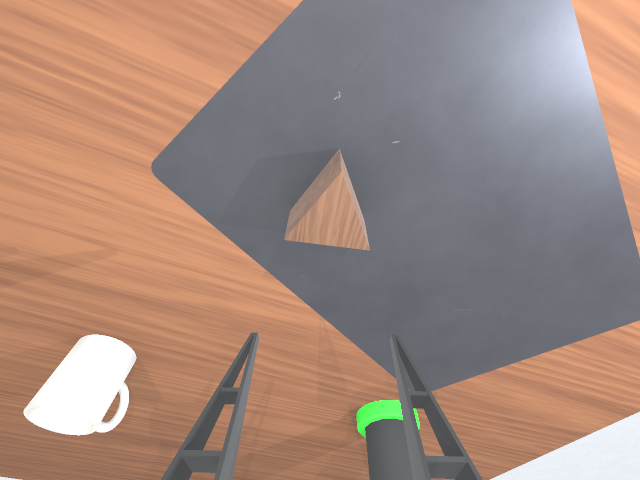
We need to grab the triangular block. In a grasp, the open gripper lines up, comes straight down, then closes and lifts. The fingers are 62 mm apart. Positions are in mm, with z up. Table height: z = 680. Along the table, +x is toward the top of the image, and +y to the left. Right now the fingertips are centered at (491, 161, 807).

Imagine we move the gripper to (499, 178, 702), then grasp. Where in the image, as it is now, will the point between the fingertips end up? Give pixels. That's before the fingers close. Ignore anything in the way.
(302, 208)

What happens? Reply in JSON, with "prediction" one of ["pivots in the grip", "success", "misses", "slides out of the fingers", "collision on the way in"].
{"prediction": "collision on the way in"}
